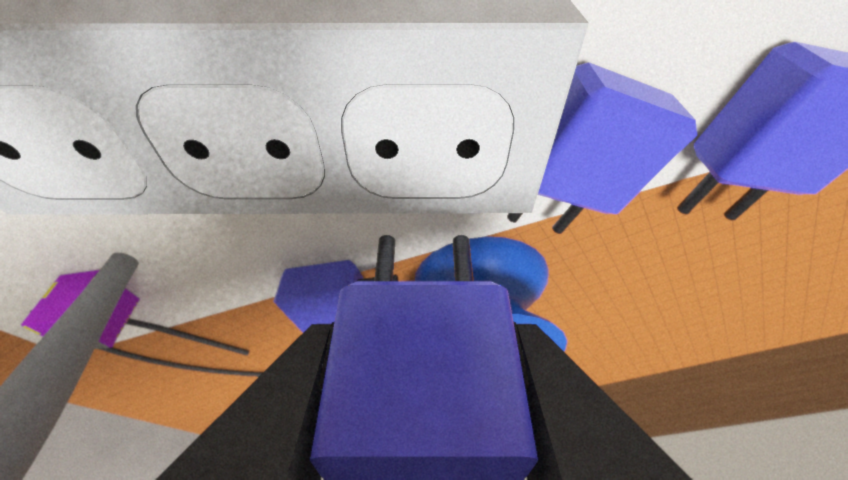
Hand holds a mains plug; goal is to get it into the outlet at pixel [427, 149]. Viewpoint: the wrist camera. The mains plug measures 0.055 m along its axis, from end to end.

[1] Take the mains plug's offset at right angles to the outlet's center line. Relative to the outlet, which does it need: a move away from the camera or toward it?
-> toward
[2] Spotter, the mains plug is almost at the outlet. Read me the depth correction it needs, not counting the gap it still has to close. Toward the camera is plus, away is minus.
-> +21 mm
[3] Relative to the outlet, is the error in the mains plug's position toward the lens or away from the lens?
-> Away from the lens
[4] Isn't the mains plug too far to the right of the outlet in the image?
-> No
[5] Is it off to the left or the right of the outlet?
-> left
